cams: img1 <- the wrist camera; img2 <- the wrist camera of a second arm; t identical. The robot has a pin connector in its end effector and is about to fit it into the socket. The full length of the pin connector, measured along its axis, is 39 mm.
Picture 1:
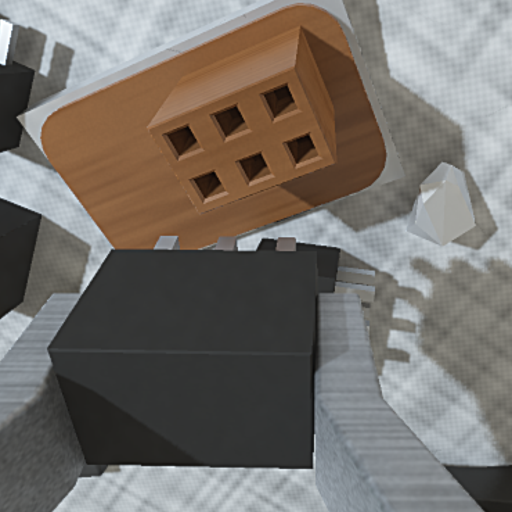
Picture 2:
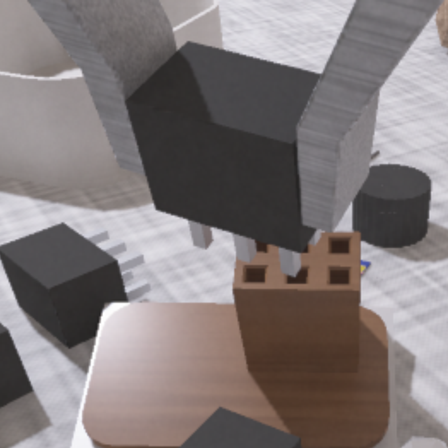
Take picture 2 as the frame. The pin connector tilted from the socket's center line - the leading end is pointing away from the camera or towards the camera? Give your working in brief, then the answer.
Leading end at (257, 241)
30 mm back along its center line: (242, 129)
If it were straight, that would be at (242, 133)
The difference has a component of 3.8 px away from the camera
At about 2.96 px/mm, that's 3.8 / 2.96 = 1.3 mm
Its rear end leans asin(1.3 / 30) = 2° that way, so its leading end points towards the camera
Final answer: towards
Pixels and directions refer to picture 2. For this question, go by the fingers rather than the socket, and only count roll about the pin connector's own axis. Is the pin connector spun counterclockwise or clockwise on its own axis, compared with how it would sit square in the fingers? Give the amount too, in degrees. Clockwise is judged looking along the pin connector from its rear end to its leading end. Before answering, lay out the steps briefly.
Across its leading end, its midline runs from (208, 226) to (308, 256)
Square in the fingers, that would run from (208, 226) to (308, 256)
So it's rolled about 0°
Final answer: 0°
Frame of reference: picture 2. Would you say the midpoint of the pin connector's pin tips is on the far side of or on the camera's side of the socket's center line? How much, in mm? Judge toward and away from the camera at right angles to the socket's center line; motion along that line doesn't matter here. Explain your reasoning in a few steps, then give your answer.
Picture 2: leading end at (257, 241), socket at (298, 259)
Picture 1: leading end at (231, 268), socket at (243, 146)
Let g be the gap along the axis, d the offset away from picture 2's camera, and s the offset to the right in picture 2
s ≈ -10.2 mm
In picture 2 it looks 4.9 mm out along the axis: 0.72 g + 0.7 d + 0.02 s = 4.9
In picture 1 it looks 25.0 mm out along the axis: 0.42 g - 0.6 d - 0.68 s = 25.0
Solving: g = 21.6 mm, d = -15.0 mm
Final answer: camera's side, 15.0 mm
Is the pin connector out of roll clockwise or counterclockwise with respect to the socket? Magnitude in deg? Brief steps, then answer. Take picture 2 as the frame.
Across its leading end, its midline runs from (208, 226) to (308, 256)
Matched to the socket, that would run from (202, 240) to (313, 241)
So it's rolled about 22° clockwise
Final answer: clockwise, 22°
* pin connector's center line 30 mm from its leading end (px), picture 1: (201, 371)
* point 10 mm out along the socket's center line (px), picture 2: (296, 232)
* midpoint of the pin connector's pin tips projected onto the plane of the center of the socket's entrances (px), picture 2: (266, 301)
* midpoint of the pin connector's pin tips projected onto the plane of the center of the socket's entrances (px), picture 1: (243, 215)
